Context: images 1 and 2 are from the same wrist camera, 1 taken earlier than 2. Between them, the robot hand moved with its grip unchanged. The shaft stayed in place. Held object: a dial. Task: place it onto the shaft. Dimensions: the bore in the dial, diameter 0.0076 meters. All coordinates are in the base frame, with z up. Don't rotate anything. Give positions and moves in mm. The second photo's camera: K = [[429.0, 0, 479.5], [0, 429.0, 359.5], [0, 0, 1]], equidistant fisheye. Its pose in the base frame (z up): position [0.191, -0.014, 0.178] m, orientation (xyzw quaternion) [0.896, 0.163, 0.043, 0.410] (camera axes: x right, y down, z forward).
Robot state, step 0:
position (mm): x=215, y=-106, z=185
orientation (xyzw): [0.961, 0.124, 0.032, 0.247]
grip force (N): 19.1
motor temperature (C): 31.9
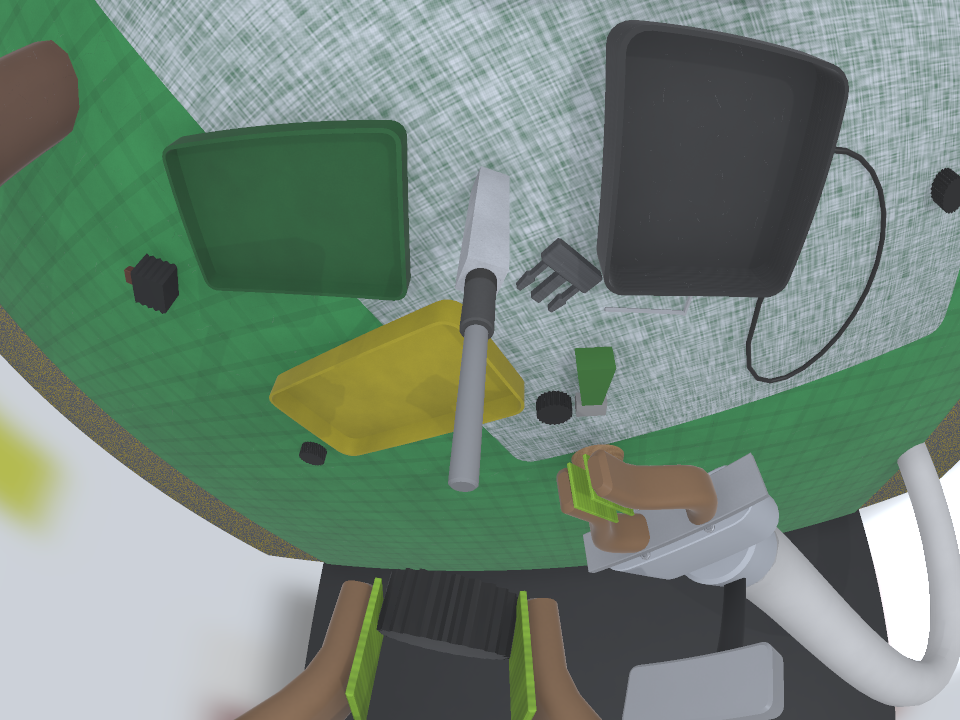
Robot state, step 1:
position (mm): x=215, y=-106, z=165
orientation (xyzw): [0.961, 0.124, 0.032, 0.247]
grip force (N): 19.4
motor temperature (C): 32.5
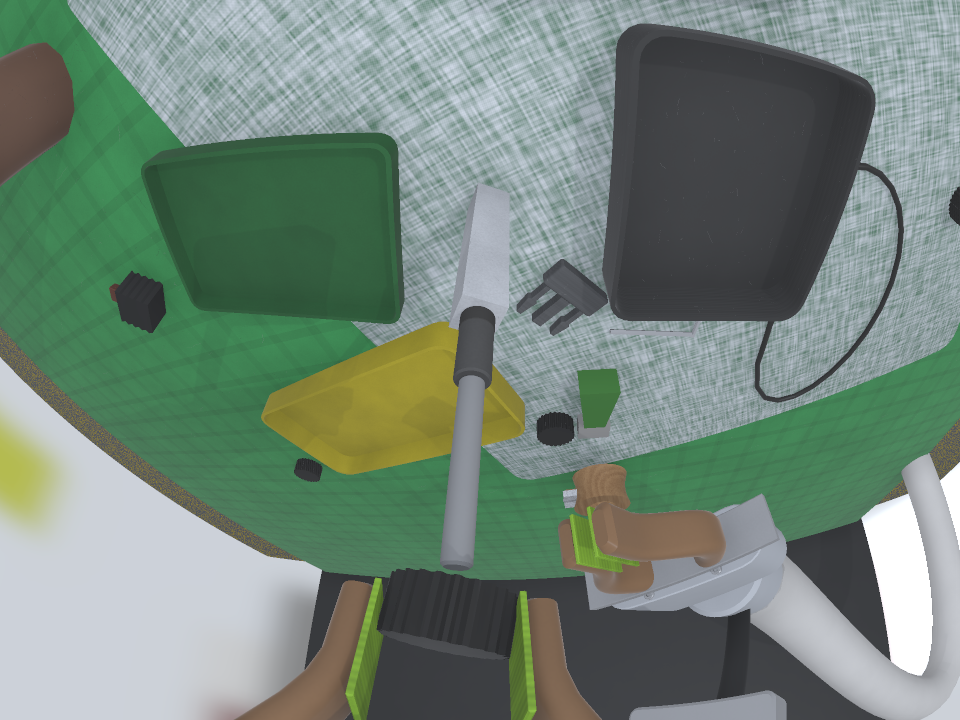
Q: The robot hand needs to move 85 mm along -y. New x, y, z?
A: x=215, y=-191, z=165
